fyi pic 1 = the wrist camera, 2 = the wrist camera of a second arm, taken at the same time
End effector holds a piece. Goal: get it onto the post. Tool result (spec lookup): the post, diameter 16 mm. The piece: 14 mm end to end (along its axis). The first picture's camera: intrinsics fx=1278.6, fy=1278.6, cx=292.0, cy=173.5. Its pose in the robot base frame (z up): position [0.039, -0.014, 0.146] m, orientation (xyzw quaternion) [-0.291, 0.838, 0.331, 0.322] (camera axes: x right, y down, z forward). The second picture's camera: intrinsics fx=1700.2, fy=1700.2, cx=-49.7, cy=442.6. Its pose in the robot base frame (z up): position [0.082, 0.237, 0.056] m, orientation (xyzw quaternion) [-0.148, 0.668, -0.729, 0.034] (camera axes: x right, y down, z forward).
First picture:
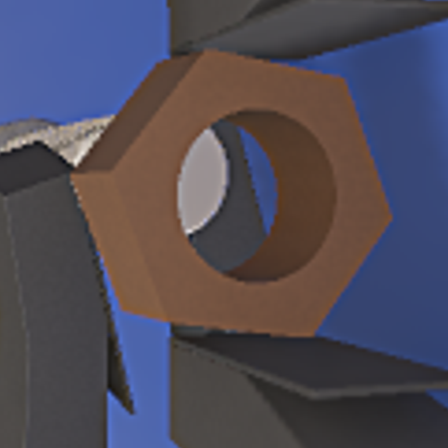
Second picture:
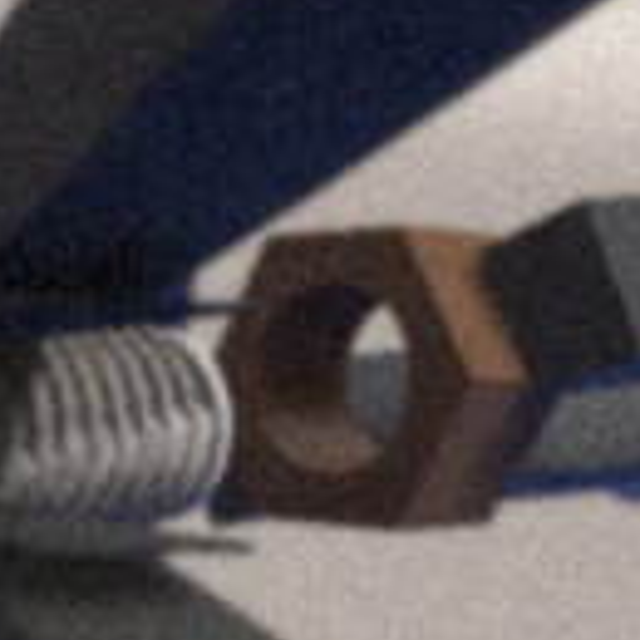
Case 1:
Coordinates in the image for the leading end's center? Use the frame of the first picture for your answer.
(205, 196)

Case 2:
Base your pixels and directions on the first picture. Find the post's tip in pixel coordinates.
(170, 172)

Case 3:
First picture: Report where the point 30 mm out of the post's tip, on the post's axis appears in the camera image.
(278, 167)

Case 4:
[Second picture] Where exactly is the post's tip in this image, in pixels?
(161, 425)

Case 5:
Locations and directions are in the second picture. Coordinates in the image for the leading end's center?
(327, 377)

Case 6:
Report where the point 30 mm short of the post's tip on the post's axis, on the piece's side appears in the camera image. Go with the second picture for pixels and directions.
(391, 422)

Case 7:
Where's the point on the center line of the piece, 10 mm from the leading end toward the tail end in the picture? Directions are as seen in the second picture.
(398, 378)

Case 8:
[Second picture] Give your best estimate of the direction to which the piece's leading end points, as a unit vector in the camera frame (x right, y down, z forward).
[-0.78, 0.01, -0.63]

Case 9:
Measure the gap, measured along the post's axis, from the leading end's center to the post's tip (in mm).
19

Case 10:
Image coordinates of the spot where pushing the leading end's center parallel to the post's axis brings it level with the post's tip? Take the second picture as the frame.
(175, 375)

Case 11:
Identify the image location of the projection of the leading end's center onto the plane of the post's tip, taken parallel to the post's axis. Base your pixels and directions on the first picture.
(144, 196)

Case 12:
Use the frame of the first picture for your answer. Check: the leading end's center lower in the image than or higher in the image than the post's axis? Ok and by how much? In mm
3 mm lower

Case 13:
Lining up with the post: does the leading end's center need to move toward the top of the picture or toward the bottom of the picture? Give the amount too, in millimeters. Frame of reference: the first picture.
3 mm up

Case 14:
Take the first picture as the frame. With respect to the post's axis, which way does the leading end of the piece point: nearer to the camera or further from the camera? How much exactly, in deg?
0°

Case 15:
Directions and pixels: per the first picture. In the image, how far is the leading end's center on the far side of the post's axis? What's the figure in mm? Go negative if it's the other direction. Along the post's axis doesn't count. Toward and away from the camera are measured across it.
-3

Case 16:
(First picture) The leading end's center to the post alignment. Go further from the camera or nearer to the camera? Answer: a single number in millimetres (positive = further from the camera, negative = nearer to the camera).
3

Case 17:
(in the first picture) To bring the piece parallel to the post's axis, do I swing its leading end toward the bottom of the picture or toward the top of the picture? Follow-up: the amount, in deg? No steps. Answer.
0°
